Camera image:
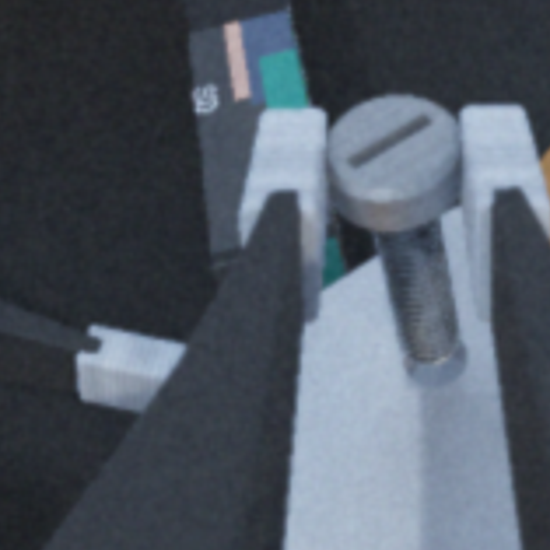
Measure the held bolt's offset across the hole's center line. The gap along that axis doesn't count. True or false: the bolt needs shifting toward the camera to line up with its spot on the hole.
False
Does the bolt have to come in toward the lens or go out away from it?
out
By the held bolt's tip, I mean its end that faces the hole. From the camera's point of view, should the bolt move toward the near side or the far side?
Toward the far side.
